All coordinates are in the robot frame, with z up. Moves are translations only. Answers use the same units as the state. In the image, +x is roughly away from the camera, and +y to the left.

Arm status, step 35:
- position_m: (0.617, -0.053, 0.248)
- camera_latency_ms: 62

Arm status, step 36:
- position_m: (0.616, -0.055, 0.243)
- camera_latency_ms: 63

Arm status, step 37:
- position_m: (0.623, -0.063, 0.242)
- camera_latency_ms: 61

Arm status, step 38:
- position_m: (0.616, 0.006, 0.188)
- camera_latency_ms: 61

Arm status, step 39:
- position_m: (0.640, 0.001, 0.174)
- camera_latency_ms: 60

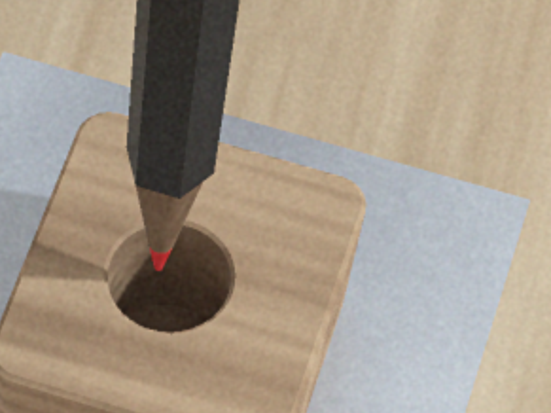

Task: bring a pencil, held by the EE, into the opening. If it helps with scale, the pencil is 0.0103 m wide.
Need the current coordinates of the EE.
(0.640, 0.001, 0.174)

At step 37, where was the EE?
(0.623, -0.063, 0.242)

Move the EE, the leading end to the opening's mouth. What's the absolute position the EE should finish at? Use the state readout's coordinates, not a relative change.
(0.642, 0.000, 0.170)

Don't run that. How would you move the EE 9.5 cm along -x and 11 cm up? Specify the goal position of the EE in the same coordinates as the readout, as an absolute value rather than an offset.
(0.545, 0.001, 0.284)
